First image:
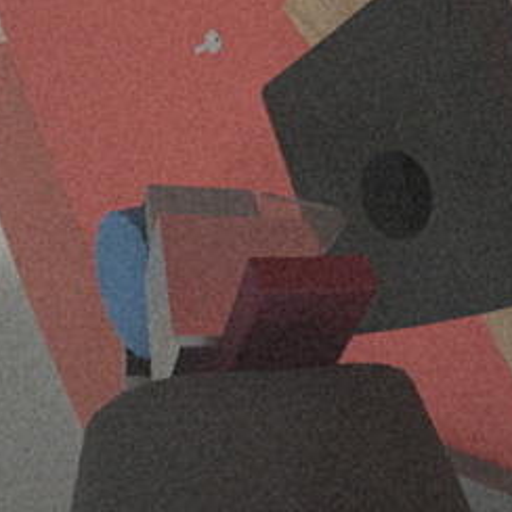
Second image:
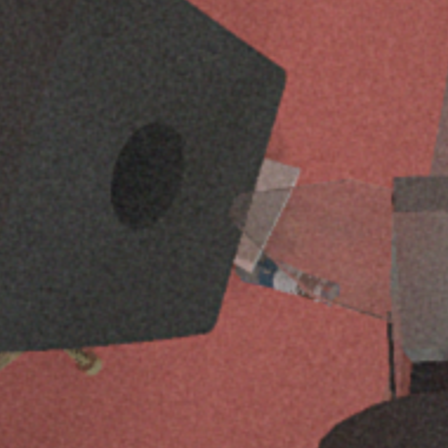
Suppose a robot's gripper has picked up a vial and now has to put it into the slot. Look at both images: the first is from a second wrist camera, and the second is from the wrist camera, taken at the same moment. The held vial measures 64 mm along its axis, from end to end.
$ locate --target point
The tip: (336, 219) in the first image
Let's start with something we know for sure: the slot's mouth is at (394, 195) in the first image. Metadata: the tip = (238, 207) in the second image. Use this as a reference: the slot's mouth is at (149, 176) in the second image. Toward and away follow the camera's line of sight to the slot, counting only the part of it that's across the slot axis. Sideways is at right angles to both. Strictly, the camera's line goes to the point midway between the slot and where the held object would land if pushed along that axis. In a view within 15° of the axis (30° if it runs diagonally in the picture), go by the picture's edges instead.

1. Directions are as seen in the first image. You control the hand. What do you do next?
Move the vial 1 mm toward the top of the picture. Then push it straight in.
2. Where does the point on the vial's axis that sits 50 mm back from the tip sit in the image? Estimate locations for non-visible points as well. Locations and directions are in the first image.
(181, 271)
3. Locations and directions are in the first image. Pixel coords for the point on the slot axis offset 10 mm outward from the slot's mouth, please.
(374, 203)
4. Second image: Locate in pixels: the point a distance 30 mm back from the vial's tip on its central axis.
(359, 246)
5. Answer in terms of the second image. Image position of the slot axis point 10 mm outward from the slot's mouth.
(181, 187)
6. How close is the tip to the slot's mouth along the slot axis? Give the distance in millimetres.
27 mm
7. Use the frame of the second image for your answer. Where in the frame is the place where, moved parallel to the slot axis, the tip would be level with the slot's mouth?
(148, 175)
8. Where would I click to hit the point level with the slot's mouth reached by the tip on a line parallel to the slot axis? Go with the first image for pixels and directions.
(395, 197)
